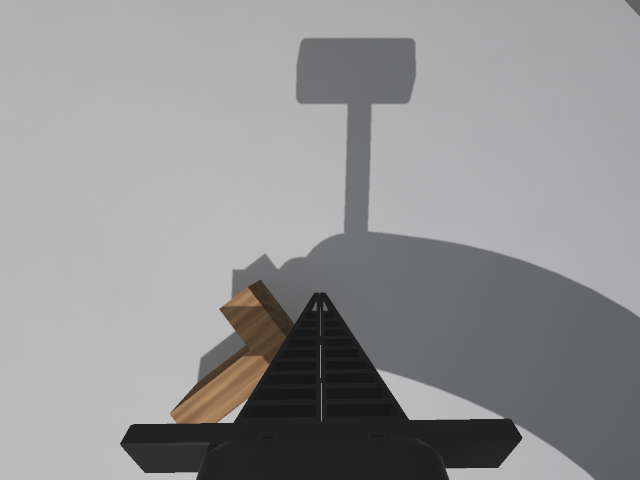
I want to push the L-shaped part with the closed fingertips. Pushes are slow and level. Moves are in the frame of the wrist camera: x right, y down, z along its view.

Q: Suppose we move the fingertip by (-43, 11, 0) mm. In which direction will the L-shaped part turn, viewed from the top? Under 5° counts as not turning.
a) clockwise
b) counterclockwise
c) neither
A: b

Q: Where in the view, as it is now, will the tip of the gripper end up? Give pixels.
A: (249, 314)

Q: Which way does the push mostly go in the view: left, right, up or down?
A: left

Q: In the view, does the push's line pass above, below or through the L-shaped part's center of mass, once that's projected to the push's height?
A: Above it

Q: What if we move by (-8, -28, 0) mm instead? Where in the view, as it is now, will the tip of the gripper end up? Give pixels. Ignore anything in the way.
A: (305, 249)

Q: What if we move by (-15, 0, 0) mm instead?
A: (295, 295)

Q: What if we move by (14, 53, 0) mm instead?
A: (342, 382)
